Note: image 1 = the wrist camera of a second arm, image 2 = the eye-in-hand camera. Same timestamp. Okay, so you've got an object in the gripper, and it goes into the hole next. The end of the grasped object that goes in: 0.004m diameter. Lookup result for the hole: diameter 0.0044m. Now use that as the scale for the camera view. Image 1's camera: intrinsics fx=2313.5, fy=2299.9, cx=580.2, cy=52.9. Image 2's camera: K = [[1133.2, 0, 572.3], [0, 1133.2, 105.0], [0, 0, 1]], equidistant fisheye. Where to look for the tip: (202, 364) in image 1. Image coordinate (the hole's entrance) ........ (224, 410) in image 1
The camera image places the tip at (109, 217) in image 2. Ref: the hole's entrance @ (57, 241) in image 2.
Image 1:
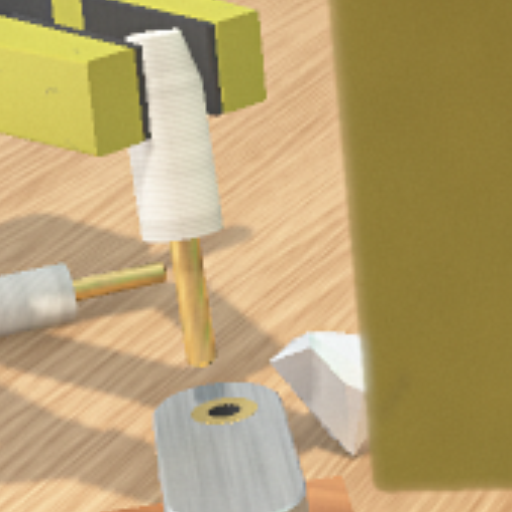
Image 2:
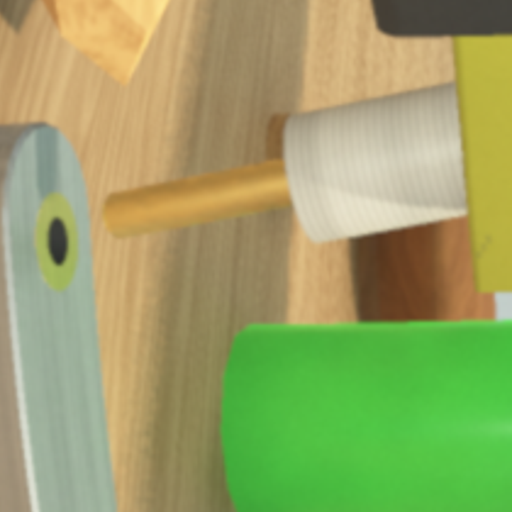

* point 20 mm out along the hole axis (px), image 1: (208, 269)
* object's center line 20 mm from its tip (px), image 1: (180, 217)
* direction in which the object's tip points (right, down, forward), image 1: [0.12, 0.98, 0.13]
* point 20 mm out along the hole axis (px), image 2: (269, 233)
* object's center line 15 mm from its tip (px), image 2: (270, 185)
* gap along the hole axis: 6.2 mm
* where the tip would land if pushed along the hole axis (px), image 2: (46, 219)
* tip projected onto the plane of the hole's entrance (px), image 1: (207, 407)
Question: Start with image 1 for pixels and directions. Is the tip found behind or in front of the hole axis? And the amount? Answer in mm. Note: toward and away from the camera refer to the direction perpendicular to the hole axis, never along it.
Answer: 2.0 mm behind
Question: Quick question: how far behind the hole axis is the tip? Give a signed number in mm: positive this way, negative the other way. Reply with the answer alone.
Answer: 2.0
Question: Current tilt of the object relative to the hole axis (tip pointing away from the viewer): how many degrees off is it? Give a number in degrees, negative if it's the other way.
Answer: -8
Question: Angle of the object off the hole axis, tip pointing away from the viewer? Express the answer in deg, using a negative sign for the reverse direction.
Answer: -8
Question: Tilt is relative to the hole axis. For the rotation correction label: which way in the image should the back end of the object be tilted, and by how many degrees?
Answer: Right, 2°
